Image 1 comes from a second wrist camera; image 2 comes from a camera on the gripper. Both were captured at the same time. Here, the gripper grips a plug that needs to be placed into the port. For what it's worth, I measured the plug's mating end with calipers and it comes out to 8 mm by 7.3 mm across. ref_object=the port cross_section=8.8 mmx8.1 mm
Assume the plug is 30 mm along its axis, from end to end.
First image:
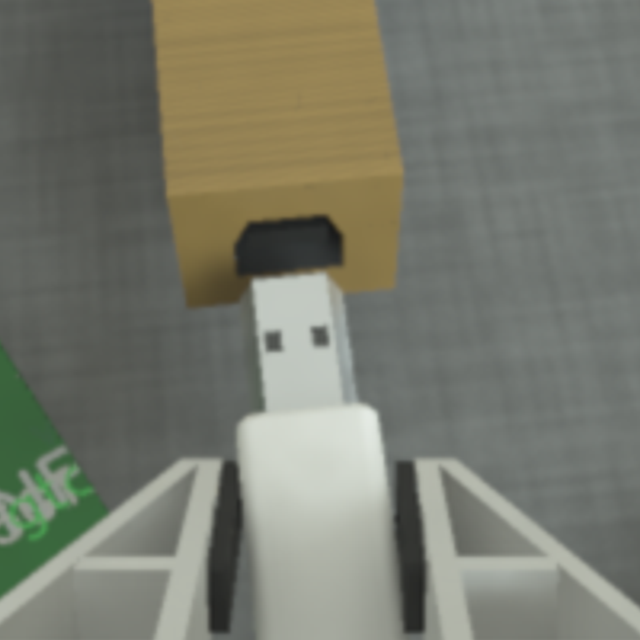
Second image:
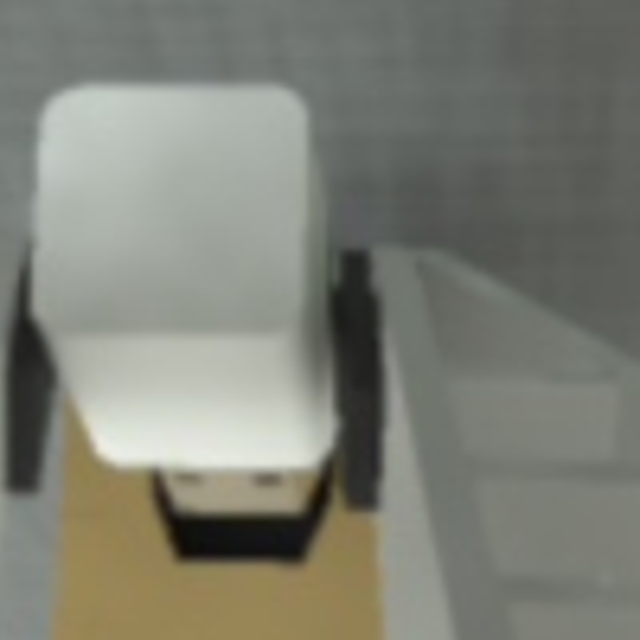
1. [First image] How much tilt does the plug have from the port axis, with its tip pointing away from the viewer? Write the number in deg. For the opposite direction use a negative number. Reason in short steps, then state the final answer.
Tip at [290, 298]
20 mm back along its center line: [318, 537]
If it were straight, that would be at [318, 539]
The difference has a component of 1.6 px toward the viewer
At about 4.92 px/mm, that's 1.6 / 4.92 = 0.3 mm
Its tail end leans asin(0.3 / 20) = 1° that way, so its tip points away from the viewer
Answer: 1

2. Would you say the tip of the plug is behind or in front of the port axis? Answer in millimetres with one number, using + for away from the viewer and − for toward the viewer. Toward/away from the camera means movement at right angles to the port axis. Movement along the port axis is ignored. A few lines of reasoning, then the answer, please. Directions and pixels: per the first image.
The first image: tip at [290, 298], port at [288, 245]
The second image: tip at [242, 436], port at [242, 481]
Let g be the gap along the axis, d the offset away from the first image's camera, and s the offset to the right in the first image
s ≈ -0.4 mm
In the first image it looks 4.1 mm out along the axis: 0.85 g + 0.53 d = 4.1
In the second image it looks 2.0 mm out along the axis: 0.3 g + 0.92 d + 0.27 s = 2.0
Solving: g = 4.3 mm, d = 0.9 mm
Answer: 0.9
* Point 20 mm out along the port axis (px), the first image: [316, 478]
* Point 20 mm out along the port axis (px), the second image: [199, 344]
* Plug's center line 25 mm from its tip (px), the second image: [183, 252]
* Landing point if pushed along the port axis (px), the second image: [250, 463]
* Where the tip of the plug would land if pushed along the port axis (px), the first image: [284, 252]

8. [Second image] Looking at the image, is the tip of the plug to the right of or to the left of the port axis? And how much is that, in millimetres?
Right, 0.6 mm

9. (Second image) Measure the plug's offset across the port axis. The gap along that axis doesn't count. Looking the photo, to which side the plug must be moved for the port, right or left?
Left
